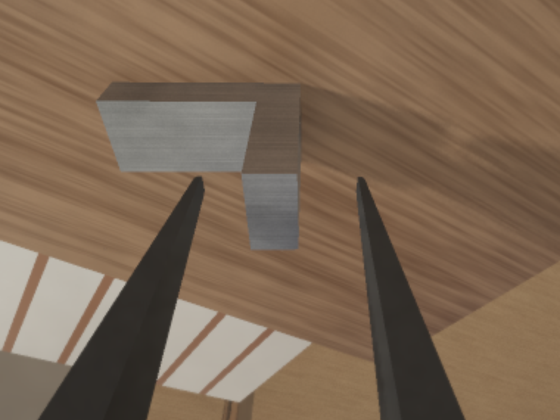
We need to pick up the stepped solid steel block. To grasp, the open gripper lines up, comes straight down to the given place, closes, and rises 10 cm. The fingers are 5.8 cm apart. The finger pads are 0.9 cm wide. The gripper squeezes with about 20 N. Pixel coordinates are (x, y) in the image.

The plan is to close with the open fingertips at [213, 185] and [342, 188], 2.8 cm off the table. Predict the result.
It's held firmly, and lifts cleanly.
